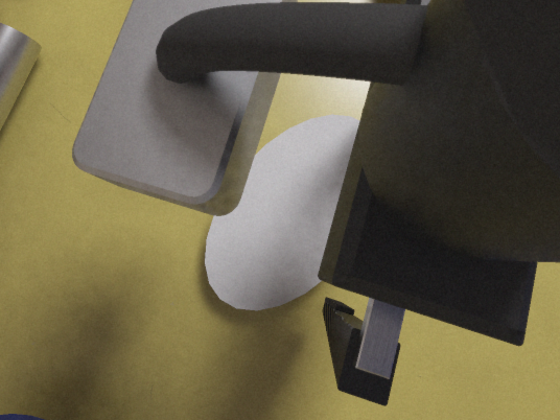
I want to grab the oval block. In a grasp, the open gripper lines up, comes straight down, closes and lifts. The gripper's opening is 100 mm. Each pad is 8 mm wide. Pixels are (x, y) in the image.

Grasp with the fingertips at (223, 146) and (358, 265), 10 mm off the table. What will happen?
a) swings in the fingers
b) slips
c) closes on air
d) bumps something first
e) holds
e
